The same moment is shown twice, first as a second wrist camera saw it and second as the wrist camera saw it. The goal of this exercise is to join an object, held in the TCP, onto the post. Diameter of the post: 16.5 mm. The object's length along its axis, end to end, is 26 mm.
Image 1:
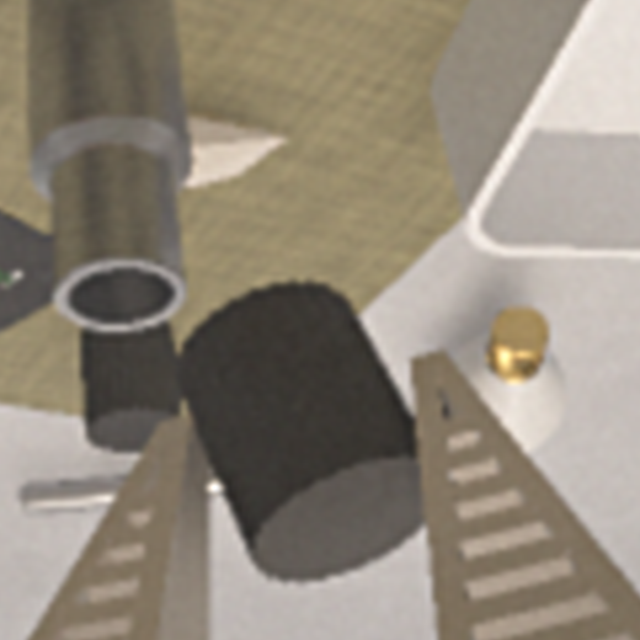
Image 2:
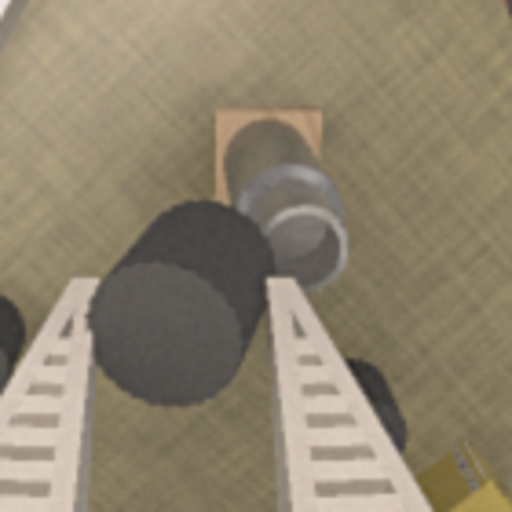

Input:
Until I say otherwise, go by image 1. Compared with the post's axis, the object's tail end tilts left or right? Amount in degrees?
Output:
Right, 13 degrees
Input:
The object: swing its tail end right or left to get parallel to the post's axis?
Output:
Left
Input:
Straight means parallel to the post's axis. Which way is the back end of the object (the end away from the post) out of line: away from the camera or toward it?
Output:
Toward it
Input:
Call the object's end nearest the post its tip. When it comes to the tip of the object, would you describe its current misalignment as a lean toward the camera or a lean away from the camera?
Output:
Away
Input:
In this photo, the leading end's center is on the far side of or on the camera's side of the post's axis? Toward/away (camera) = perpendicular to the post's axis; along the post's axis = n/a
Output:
Camera's side
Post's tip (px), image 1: (121, 297)
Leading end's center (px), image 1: (265, 348)
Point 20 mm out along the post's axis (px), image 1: (132, 442)
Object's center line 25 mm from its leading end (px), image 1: (349, 518)
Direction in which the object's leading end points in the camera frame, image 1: [-0.35, -0.59, 0.73]
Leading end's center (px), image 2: (207, 265)
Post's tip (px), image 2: (302, 251)
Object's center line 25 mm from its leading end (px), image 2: (163, 335)
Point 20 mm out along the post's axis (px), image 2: (318, 292)
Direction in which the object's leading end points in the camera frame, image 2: [0.26, -0.27, 0.93]
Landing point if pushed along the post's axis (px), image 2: (205, 243)
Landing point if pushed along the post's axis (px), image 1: (254, 268)
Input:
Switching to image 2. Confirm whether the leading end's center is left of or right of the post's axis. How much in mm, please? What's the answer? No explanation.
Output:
Left, 15.9 mm
